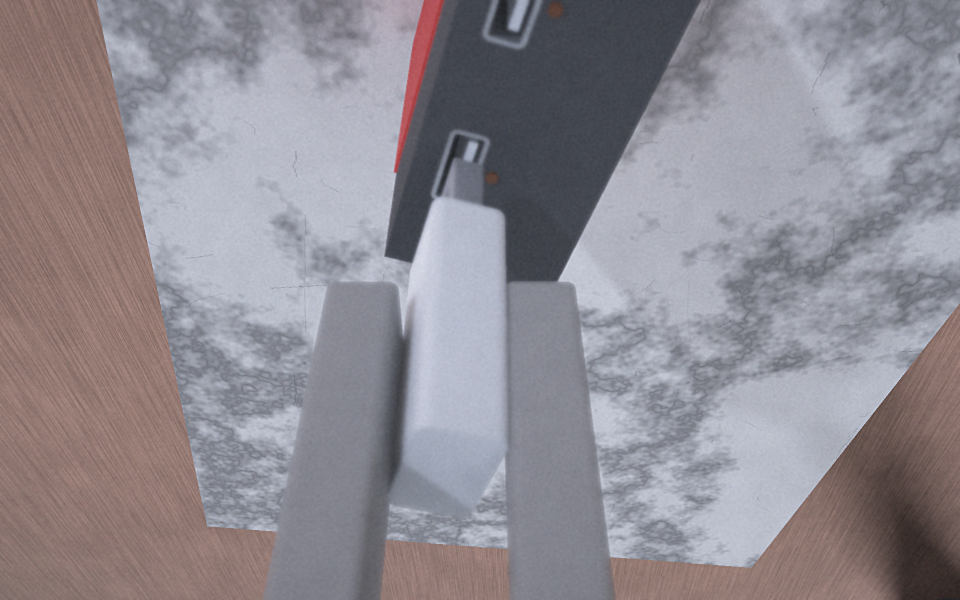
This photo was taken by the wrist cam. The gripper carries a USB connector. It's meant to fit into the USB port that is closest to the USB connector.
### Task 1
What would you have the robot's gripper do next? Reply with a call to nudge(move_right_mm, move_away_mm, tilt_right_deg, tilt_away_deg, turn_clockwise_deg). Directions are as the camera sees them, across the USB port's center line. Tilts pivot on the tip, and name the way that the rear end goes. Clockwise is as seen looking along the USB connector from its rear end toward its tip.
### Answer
nudge(0.0, 0.1, 0, 0, 0)
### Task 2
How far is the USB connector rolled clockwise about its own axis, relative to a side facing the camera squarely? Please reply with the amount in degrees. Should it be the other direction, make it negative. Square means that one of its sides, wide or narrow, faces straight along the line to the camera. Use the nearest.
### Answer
13.4
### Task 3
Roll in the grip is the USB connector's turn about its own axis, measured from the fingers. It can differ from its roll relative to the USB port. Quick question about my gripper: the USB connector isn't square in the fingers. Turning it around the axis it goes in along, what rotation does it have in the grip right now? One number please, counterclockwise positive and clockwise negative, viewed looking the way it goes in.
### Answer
-16.7°
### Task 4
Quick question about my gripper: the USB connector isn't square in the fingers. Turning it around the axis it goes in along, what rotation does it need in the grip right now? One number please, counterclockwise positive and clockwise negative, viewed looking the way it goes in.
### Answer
16.7°
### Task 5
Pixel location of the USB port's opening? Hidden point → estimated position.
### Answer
(459, 169)
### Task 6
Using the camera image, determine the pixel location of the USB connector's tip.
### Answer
(458, 191)
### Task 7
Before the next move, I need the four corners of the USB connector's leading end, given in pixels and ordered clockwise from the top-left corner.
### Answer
(454, 156), (484, 163), (461, 224), (433, 218)
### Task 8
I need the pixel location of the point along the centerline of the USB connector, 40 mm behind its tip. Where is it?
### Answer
(448, 403)
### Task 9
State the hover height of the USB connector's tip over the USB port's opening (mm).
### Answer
6.0 mm
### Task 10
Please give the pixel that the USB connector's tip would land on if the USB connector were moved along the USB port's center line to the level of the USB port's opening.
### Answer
(459, 168)
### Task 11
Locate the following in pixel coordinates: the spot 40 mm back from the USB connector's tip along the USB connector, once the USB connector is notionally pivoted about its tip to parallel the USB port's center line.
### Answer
(447, 403)
